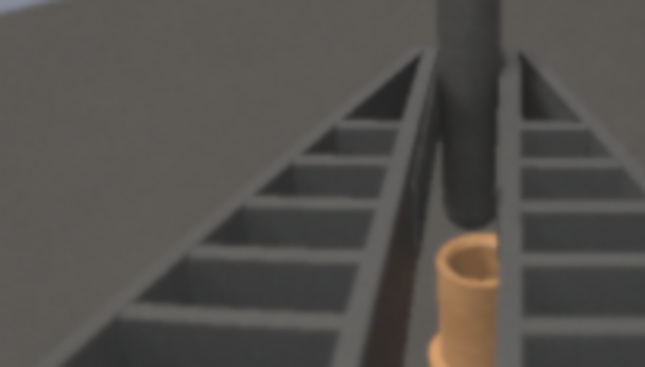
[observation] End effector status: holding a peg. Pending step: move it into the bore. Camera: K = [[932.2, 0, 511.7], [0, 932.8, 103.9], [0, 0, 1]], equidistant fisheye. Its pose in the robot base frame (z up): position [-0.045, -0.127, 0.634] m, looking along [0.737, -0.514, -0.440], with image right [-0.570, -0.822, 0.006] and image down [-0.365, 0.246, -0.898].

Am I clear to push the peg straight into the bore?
No. Move the peg 1.4 mm to the right and 0.7 mm away from the viewer. Then slide it straight in.
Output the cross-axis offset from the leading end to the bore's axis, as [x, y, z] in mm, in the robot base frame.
[-0.1, -1.6, 0.0]
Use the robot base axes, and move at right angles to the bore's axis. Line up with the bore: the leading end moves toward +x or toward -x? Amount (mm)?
-x, 0.1 mm
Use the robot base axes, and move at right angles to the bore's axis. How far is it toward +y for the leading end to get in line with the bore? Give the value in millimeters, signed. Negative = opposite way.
-1.6
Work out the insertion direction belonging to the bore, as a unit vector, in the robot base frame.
[0.00, 0.00, -1.00]
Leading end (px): [472, 225]
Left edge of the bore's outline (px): [450, 259]
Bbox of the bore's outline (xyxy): [450, 241, 513, 278]
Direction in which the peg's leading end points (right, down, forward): [-0.01, 0.90, 0.44]
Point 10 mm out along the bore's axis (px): [481, 204]
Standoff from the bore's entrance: 6.7 mm
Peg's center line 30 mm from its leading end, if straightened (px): [469, 37]
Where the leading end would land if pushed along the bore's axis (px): [473, 262]
